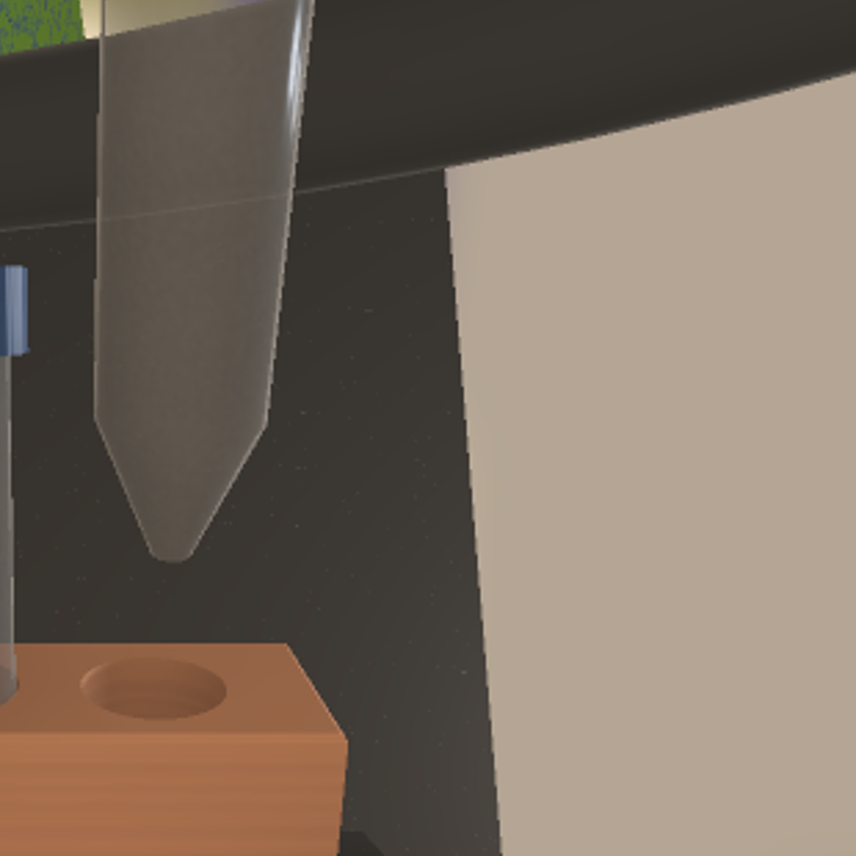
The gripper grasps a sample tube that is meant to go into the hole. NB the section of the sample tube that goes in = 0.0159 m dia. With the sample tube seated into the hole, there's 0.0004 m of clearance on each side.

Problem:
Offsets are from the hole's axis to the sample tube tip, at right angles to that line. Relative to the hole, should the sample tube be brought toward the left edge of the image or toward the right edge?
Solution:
It should be brought toward the left edge.
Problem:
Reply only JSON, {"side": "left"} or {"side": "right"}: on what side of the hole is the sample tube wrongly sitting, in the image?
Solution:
{"side": "right"}
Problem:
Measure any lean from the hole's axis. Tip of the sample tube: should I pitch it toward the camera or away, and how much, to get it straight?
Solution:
Toward, 11°
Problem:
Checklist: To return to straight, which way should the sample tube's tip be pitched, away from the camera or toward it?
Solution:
The tip should be pitched 11° toward the camera.
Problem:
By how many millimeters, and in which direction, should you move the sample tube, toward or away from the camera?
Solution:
8.6 mm away from the camera
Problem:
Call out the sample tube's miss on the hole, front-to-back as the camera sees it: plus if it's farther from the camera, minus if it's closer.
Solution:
-8.6 mm
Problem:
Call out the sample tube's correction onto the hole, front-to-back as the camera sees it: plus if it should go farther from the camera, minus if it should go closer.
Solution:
+8.6 mm
